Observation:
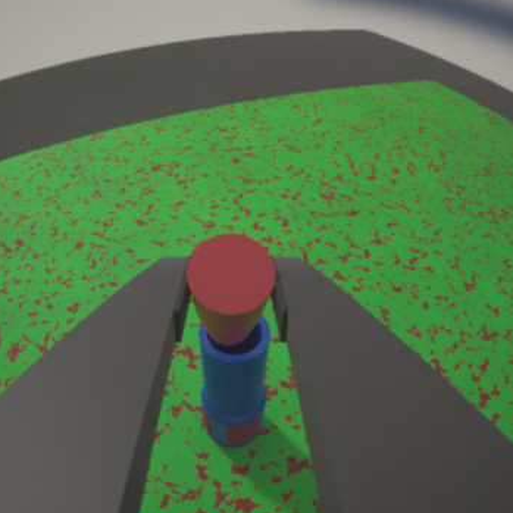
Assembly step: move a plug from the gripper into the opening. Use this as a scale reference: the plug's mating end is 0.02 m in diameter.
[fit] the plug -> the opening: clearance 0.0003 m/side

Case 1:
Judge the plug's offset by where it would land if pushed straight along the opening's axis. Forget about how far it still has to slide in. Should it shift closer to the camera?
No
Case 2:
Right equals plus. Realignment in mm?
2.1 mm
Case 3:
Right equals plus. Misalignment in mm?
-2.1 mm
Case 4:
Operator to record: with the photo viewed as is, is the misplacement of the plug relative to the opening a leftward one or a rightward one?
Leftward
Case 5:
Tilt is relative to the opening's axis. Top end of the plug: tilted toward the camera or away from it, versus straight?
Toward
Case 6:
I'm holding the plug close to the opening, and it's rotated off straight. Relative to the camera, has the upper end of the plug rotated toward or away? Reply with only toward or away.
toward
